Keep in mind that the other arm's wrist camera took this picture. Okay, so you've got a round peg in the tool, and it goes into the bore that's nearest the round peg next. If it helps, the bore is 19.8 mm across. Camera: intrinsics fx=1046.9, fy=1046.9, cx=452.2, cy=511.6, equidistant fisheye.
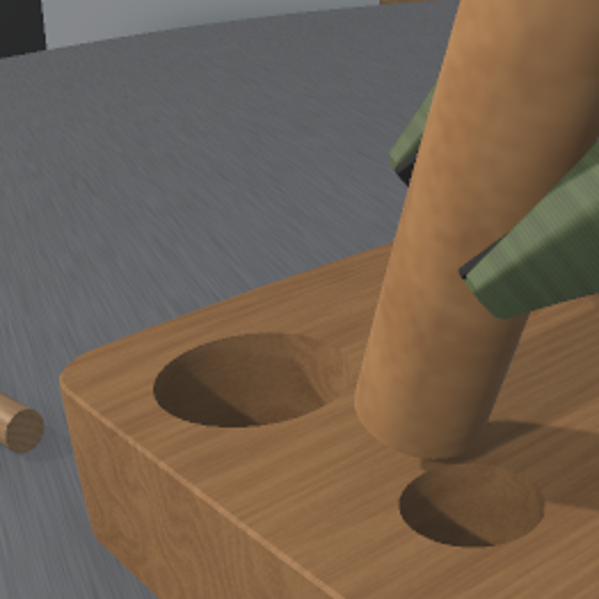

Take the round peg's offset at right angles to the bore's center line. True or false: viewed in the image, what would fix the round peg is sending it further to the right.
True
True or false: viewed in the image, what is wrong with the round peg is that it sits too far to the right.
False
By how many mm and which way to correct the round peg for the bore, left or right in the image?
7.6 mm right
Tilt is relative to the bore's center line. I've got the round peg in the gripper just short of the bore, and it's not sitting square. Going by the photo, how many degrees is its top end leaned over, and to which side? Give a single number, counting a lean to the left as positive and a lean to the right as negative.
-14°
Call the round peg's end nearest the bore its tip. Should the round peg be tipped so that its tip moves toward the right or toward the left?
Its tip should move toward the right.
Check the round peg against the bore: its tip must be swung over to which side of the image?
Right
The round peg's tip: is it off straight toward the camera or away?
Away, by 15°.
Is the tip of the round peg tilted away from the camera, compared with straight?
Yes
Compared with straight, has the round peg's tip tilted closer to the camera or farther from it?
Farther from the camera.
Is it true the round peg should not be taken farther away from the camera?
Yes
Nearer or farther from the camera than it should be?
farther
